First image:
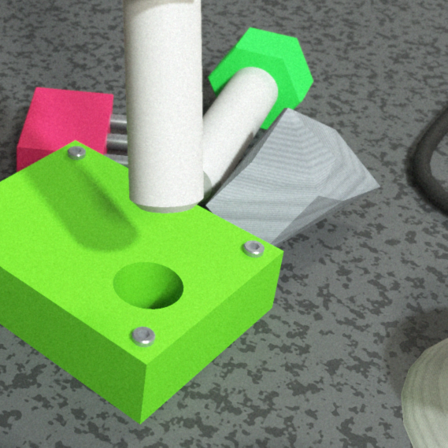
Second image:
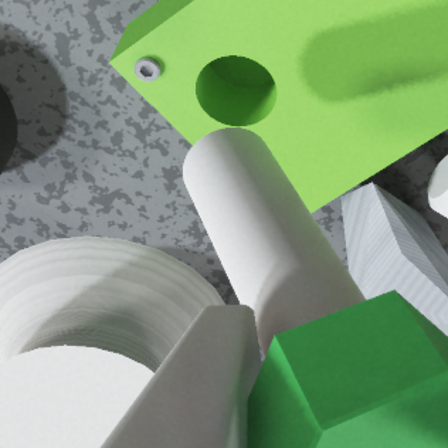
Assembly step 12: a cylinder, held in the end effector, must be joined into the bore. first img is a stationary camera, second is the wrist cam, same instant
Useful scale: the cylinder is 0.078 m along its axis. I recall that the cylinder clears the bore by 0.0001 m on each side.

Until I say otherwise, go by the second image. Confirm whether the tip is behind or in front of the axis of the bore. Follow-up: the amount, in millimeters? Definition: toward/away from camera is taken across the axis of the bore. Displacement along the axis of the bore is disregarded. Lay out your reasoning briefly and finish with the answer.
The second image: tip at [224, 161], bore at [236, 91]
The first image: tip at [166, 205], bore at [148, 284]
Let g be the gap along the axis, d the offset away from the second image's camera, and s the offset to the right in the second image
s ≈ 0.5 mm
In the second image it looks 13.4 mm out along the axis: 0.48 g + 0.87 d = 13.4
In the first image it looks 18.2 mm out along the axis: 0.75 g + 0.05 d + 0.65 s = 18.2
Solving: g = 23.7 mm, d = 2.3 mm
So: 2.3 mm behind

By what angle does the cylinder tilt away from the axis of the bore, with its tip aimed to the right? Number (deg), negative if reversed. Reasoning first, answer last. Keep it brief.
Tip at [224, 161]
50 mm back along its center line: [316, 328]
If it were straight, that would be at [185, 352]
The difference has a component of 124.1 px to the right
At about 7.0 px/mm, that's 124.1 / 7.0 = 17.7 mm
Its back end leans asin(17.7 / 50) = 21° that way, so its tip points to the left
So: -21

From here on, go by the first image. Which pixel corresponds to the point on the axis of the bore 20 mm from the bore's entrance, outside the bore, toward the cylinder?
[155, 218]

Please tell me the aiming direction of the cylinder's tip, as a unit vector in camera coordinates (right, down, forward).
[0.04, 0.97, 0.22]

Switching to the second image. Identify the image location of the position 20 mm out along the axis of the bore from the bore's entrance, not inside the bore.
[226, 141]

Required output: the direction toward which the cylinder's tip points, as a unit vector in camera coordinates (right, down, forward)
[-0.44, -0.50, 0.74]

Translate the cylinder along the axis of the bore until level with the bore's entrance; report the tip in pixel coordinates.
[236, 101]

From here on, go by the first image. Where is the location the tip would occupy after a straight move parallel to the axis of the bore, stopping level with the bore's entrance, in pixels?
[157, 284]

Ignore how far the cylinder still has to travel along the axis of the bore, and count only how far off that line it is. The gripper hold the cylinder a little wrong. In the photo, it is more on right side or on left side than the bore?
Right side
